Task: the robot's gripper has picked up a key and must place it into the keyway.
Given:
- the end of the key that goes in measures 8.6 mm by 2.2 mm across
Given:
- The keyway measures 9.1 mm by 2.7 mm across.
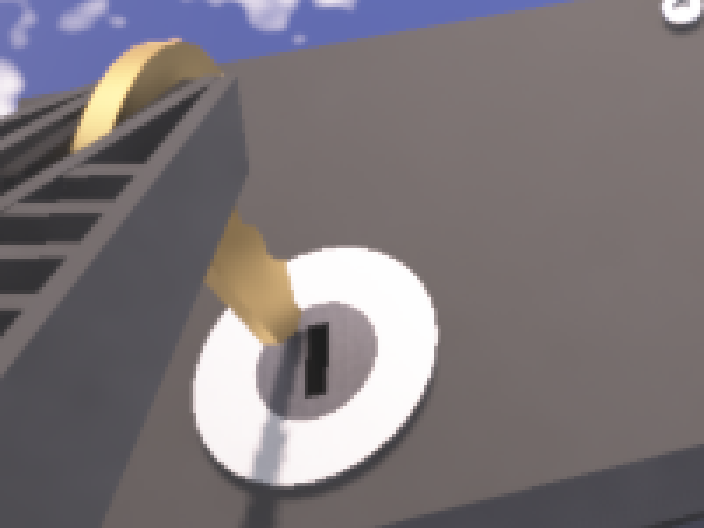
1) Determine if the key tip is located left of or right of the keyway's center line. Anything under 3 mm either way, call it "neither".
Left

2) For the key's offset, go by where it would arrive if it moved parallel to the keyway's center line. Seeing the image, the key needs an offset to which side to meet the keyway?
The right

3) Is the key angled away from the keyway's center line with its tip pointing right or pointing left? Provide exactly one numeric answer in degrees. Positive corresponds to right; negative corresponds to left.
+5

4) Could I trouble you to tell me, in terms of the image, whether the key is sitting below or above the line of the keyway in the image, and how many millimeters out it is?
Above, 4 mm

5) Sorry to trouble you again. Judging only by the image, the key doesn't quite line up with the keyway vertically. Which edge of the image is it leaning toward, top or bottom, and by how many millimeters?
Top, 4 mm

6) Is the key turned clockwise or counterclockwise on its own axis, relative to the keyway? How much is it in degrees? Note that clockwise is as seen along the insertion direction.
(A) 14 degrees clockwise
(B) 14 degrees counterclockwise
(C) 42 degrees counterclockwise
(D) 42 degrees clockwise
A

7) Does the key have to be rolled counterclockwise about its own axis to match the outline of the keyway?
Yes

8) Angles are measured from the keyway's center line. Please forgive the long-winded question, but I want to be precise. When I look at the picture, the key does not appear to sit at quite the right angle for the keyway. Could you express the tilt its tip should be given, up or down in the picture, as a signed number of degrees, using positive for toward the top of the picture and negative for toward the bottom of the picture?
+4°

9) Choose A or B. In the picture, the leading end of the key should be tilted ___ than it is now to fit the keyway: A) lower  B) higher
B

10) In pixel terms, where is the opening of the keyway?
[317, 359]

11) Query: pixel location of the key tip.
[290, 321]

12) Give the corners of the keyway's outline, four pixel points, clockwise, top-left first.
[306, 326], [329, 321], [327, 393], [304, 399]

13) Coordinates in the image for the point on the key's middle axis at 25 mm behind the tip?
[211, 225]

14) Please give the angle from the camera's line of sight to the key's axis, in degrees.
34

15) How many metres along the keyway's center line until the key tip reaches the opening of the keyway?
0.002 m

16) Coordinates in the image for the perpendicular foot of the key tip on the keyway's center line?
[311, 353]

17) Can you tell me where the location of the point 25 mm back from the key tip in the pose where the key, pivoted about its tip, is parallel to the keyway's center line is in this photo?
[226, 241]

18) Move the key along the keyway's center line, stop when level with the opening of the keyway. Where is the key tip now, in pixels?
[296, 327]
